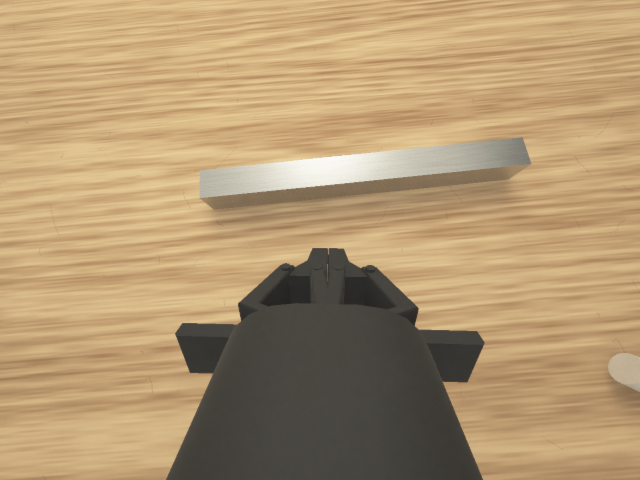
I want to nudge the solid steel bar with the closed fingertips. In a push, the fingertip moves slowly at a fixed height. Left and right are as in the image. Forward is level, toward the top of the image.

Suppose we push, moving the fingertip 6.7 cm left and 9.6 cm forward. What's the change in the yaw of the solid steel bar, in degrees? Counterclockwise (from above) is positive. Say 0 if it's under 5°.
-28
